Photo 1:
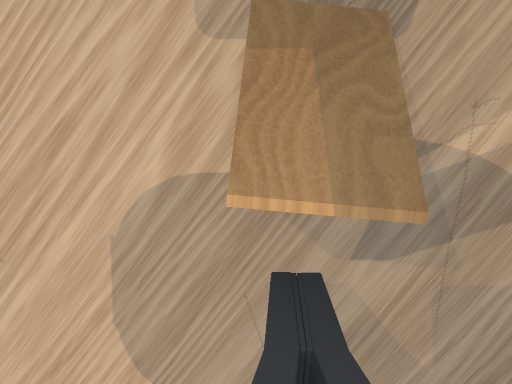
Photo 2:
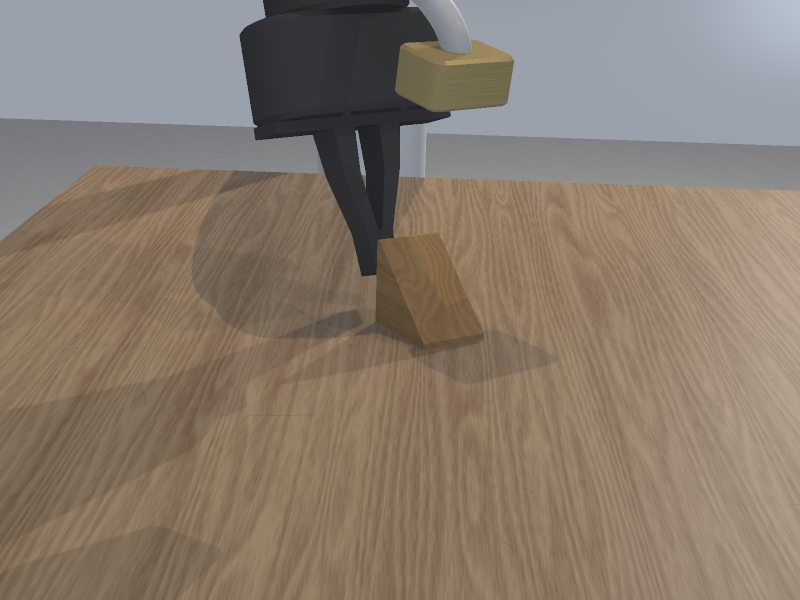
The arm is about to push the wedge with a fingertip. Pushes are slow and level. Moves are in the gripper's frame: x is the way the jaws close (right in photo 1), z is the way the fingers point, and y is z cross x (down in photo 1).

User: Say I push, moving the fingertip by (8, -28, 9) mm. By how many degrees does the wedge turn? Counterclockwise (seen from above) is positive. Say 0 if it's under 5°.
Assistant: 8

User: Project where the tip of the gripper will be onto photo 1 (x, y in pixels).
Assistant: (334, 174)

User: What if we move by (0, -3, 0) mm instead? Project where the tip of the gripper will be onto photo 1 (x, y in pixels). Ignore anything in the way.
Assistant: (294, 288)

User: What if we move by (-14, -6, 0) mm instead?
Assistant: (235, 276)
